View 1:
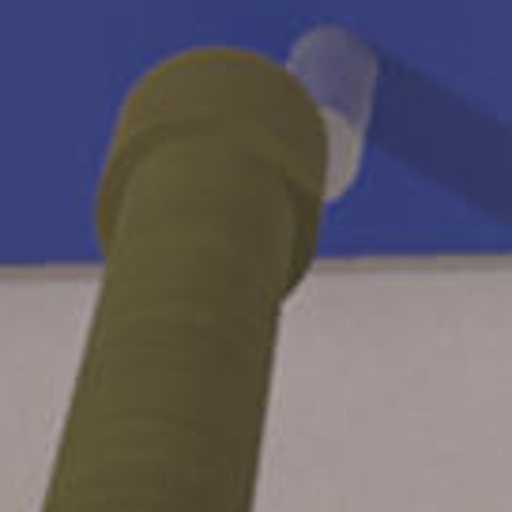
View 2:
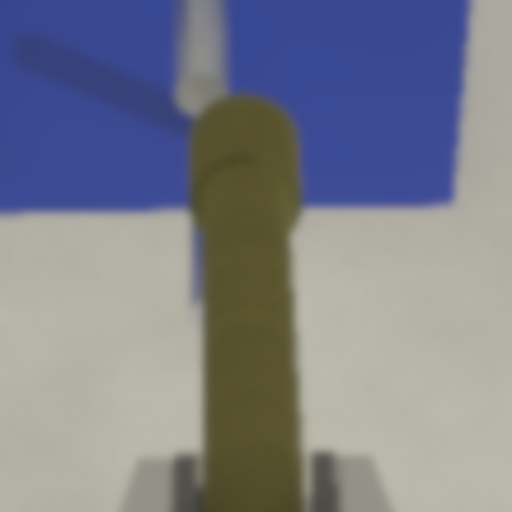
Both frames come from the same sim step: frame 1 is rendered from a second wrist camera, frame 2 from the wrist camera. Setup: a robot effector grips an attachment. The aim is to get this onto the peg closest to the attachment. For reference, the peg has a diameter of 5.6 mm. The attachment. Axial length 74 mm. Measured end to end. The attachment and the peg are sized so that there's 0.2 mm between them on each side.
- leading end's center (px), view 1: [222, 148]
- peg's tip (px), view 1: [308, 154]
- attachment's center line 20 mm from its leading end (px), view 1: [195, 281]
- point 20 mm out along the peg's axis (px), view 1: [290, 220]
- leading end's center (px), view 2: [243, 141]
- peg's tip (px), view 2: [201, 95]
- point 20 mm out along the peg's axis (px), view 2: [202, 230]
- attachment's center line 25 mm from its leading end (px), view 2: [248, 285]
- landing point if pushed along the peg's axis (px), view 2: [243, 105]
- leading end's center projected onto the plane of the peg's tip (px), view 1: [229, 131]
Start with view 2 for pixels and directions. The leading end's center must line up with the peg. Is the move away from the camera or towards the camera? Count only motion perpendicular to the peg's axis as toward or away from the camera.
towards
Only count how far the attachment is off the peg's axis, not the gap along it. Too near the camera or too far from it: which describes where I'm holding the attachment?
Too far from it.
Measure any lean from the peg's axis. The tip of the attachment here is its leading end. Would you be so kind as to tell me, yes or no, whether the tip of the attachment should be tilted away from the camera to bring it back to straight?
No
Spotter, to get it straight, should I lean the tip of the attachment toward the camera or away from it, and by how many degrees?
Toward the camera, 10°
